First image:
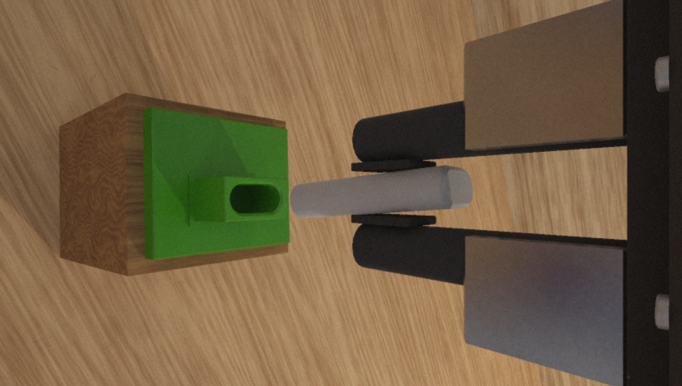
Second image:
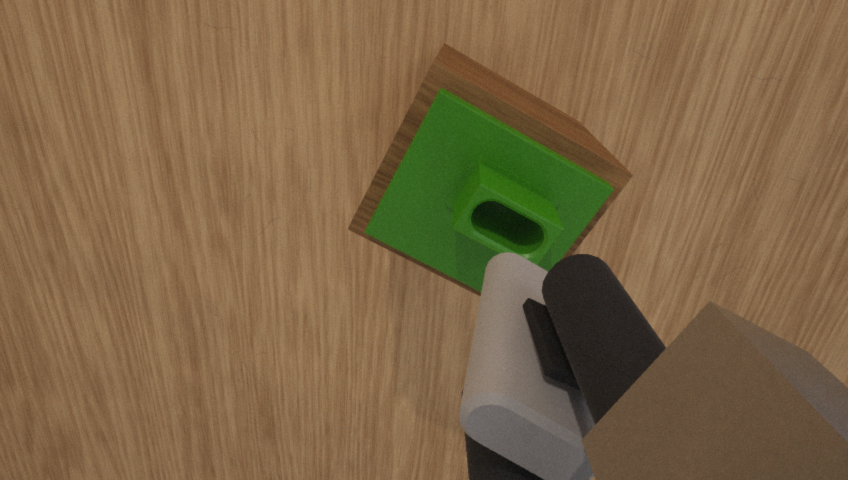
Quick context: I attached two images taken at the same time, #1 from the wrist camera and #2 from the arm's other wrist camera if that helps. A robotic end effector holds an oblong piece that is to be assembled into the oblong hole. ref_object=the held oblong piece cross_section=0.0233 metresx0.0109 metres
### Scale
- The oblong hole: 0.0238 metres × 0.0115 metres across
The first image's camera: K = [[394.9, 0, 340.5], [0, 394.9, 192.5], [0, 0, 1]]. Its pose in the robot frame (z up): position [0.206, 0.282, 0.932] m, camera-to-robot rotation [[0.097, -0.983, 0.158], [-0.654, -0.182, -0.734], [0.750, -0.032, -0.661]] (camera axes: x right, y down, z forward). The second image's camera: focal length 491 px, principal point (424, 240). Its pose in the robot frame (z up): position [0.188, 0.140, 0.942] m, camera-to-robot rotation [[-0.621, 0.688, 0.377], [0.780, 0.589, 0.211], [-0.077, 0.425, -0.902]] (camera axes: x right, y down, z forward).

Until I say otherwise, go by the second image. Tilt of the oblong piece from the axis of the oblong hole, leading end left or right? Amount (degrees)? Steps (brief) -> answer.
Leading end at (530, 283)
50 mm back along its center line: (529, 445)
If it were straight, that would be at (570, 451)
The difference has a component of 39.0 px left
At about 6.75 px/mm, that's 39.0 / 6.75 = 5.8 mm
Its tail end leans asin(5.8 / 50) = 7° that way, so its leading end points right
Final answer: Right, 7°
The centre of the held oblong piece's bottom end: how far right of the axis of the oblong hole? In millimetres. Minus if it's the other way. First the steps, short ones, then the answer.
Leading end at (530, 283), oblong hole at (507, 229)
Gap along the axis ≈ 32.3 mm
Pushed straight in, it lands at (517, 229)
Its miss has a component of 9.7 px right
Scale that way ≈ 3.37 px/mm
Offset = 9.7 / 3.37 = 2.9 mm
Final answer: 2.9
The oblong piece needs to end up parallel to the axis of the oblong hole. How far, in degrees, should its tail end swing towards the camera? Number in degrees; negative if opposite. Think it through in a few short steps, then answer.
If it were straight, the oblong piece would be seen about 31° from end-on
It's seen about 29° from end-on
Its tail end leans 31 - 29 = 2° closer to the camera, so its leading end points farther from the camera
Final answer: -2
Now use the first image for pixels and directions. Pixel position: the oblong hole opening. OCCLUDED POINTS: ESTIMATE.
(257, 198)
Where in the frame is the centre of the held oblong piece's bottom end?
(311, 200)
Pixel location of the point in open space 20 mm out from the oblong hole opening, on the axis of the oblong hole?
(291, 197)
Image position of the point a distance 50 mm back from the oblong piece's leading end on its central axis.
(460, 187)
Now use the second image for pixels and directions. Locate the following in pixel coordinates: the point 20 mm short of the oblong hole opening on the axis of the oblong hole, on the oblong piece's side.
(513, 260)
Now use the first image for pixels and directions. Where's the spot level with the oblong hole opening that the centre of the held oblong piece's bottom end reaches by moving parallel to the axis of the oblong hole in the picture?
(252, 202)
